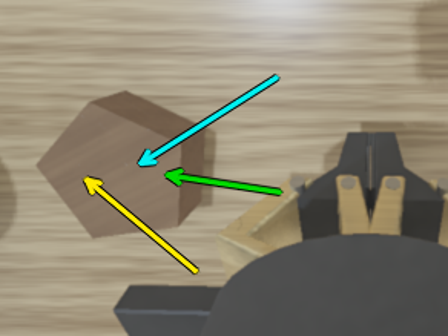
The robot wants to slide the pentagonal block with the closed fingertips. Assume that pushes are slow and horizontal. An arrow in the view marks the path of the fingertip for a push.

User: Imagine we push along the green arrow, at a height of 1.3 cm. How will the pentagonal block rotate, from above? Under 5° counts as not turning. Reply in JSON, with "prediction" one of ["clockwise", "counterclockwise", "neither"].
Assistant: {"prediction": "neither"}
